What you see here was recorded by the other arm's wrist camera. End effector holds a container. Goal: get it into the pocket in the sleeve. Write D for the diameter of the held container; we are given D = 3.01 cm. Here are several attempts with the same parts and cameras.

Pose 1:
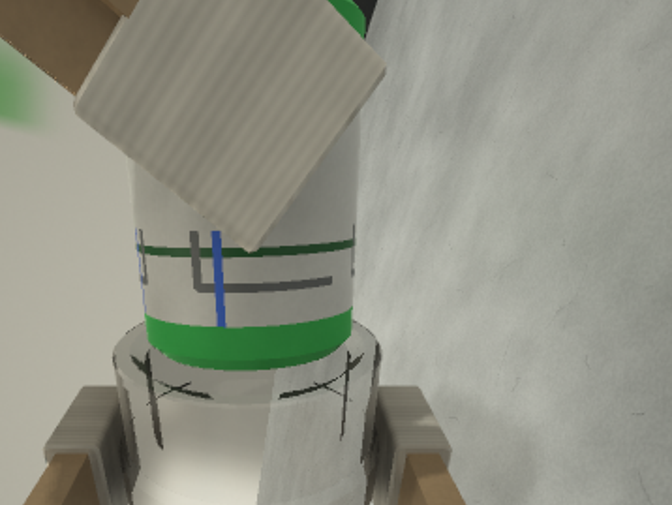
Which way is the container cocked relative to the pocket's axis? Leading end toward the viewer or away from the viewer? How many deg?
Toward, 7°
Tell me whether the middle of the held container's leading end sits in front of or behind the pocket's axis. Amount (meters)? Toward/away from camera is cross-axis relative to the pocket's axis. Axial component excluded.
In front, 0.005 m
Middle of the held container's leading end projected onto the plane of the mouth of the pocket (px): (250, 354)
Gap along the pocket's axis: 0.002 m

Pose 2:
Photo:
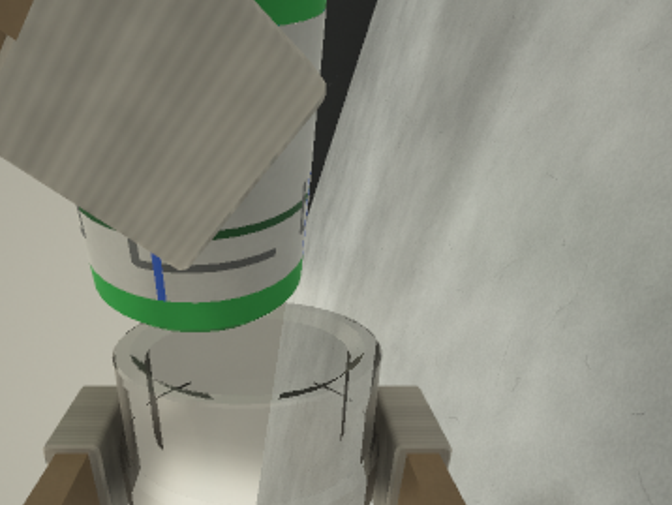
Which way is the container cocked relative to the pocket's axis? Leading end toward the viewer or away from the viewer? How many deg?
Away, 17°
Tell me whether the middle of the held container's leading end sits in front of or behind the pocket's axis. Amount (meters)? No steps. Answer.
0.000 m
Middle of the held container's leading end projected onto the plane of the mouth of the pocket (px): (204, 343)
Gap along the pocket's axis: 0.010 m

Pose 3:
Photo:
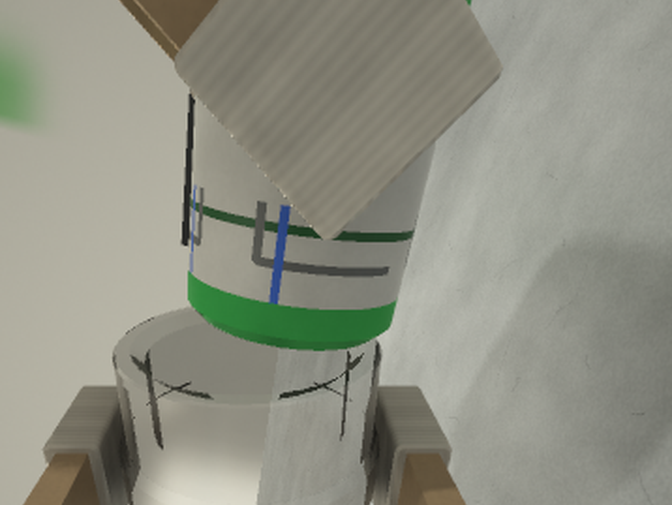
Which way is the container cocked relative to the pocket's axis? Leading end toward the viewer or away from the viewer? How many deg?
Toward, 1°
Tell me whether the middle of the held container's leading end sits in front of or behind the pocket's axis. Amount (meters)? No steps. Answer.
In front, 0.004 m
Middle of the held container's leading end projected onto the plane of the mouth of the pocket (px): (287, 350)
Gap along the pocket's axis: 0.006 m

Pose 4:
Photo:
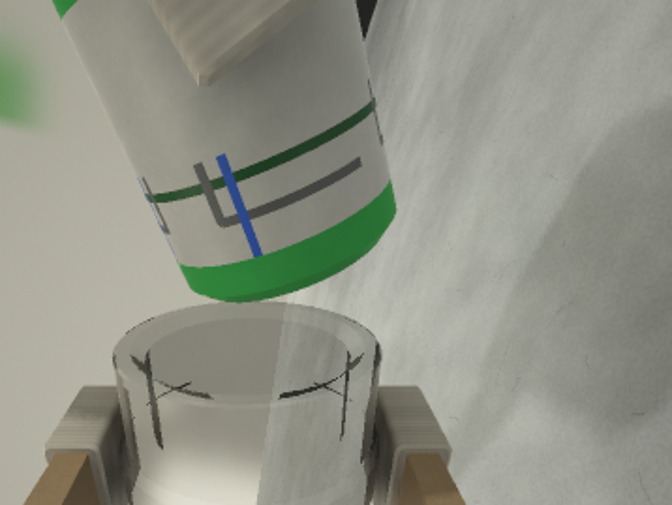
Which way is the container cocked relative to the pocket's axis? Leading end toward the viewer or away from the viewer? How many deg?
Away, 7°
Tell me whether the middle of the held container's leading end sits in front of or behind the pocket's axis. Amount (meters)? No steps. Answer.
In front, 0.004 m
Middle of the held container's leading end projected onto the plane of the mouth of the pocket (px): (289, 350)
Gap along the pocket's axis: 0.015 m

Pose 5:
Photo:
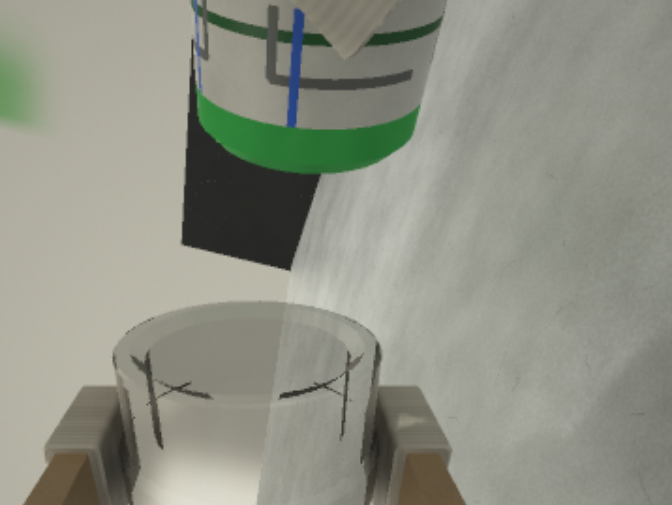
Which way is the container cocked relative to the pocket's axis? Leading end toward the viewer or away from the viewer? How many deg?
Away, 21°
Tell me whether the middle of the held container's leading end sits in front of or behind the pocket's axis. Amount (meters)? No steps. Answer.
Behind, 0.006 m
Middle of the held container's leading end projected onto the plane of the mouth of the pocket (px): (298, 327)
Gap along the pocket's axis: 0.030 m

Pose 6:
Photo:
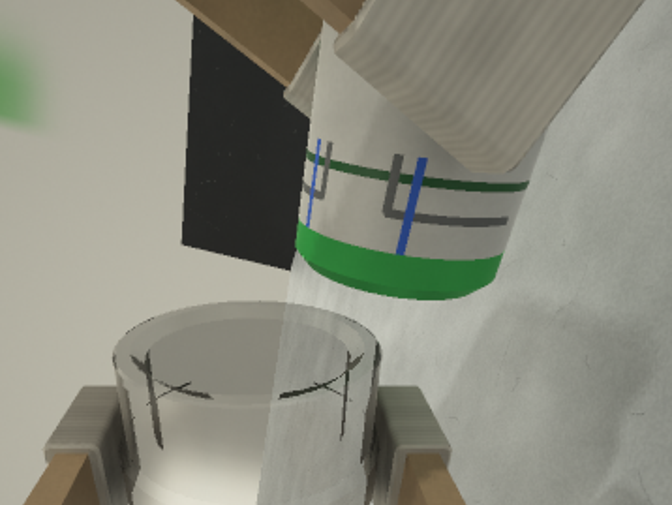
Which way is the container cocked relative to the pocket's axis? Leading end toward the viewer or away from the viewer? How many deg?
Away, 3°
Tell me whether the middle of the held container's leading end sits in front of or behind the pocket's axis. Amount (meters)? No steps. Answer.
Behind, 0.005 m
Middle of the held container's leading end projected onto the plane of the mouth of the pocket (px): (381, 335)
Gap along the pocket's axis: 0.011 m

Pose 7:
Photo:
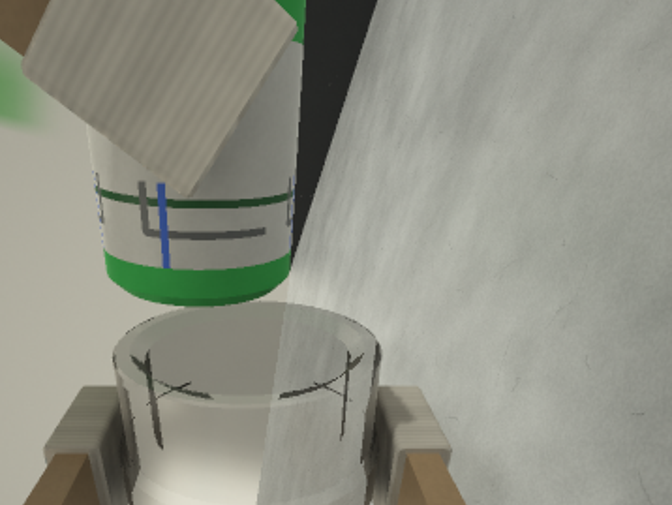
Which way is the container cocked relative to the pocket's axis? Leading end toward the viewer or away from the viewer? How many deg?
Away, 2°
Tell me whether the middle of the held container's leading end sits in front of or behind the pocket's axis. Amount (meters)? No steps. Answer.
Behind, 0.010 m
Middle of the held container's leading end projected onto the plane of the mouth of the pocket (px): (203, 322)
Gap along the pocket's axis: 0.008 m

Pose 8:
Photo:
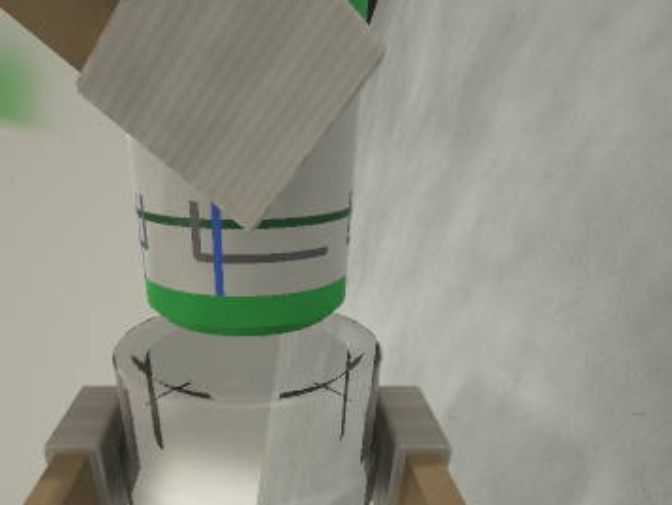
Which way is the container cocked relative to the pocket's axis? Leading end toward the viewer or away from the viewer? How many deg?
0°
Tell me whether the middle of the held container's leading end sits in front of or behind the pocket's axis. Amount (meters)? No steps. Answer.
0.000 m
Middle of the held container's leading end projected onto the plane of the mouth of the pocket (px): (248, 341)
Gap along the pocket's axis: 0.006 m
